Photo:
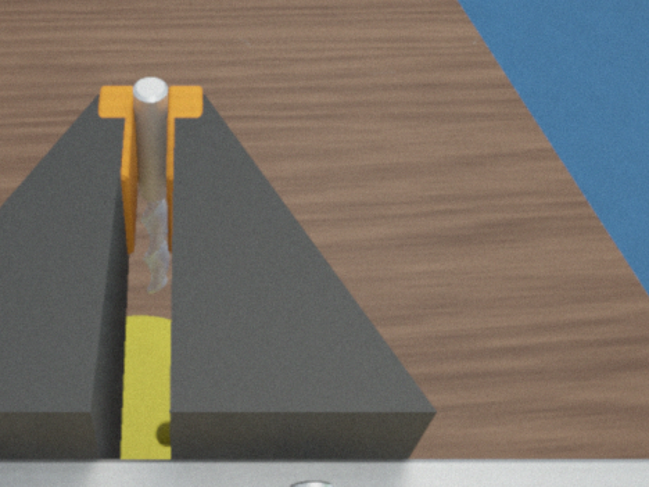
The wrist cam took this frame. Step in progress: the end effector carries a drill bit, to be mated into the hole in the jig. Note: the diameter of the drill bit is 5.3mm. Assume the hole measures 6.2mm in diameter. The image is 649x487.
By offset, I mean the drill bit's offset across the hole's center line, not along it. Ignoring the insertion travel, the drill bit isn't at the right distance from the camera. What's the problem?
It's too far from the camera.
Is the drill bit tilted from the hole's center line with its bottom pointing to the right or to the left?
right
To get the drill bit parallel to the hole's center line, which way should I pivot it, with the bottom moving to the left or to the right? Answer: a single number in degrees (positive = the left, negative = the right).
+2.5
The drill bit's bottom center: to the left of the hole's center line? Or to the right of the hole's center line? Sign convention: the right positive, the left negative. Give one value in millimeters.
-4.8
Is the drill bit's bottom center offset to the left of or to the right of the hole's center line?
left
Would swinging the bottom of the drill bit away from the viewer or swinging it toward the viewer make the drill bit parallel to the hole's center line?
toward
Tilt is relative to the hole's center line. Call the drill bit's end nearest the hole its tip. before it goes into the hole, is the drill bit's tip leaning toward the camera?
no
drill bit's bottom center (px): (157, 285)
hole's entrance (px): (167, 433)
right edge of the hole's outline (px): (179, 434)
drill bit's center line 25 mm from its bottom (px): (154, 214)
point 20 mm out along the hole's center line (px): (170, 399)
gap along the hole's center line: 64.2 mm
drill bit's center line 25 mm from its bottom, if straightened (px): (161, 209)
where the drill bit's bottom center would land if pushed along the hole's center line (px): (150, 419)
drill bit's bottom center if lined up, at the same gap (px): (179, 300)
